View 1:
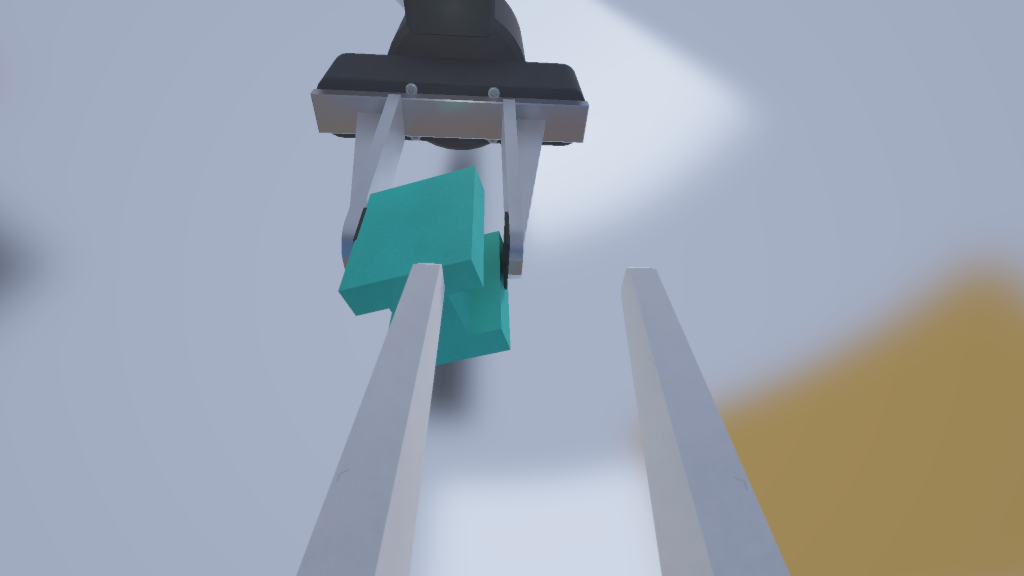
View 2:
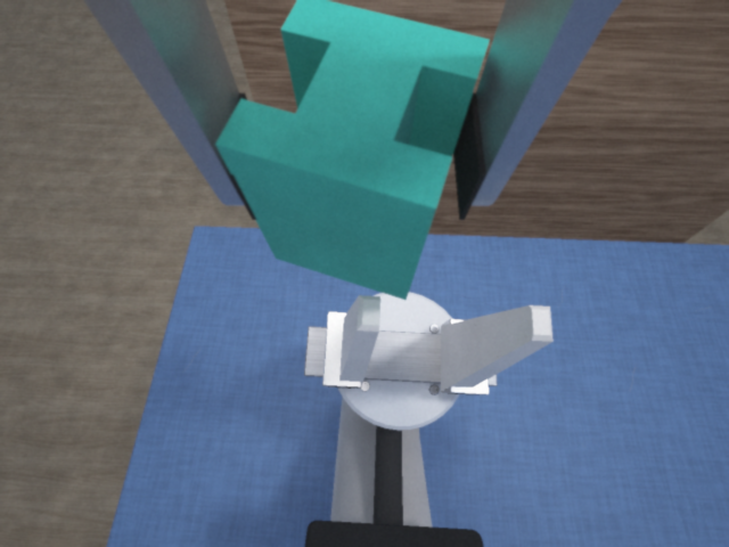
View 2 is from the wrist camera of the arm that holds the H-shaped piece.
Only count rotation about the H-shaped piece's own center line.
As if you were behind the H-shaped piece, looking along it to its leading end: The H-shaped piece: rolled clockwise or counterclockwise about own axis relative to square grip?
clockwise
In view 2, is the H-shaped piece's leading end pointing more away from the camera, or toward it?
away
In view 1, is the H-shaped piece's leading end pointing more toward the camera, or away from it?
toward
